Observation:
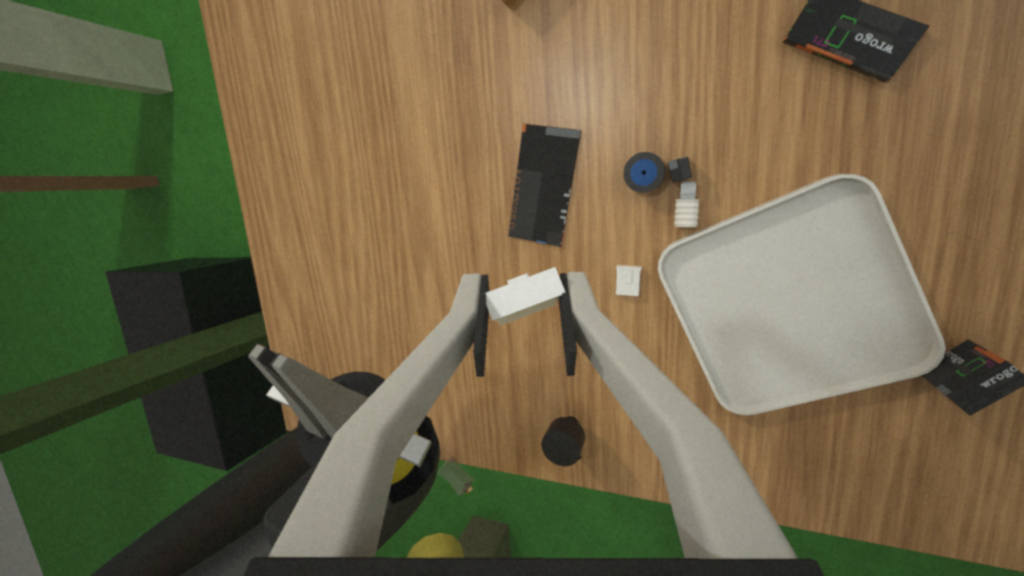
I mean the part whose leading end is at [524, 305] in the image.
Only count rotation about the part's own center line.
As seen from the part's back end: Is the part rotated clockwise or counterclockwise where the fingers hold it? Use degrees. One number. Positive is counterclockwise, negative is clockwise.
19.9
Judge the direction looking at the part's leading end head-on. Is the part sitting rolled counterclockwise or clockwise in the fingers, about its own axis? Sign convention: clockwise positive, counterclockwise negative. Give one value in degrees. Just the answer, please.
19.9
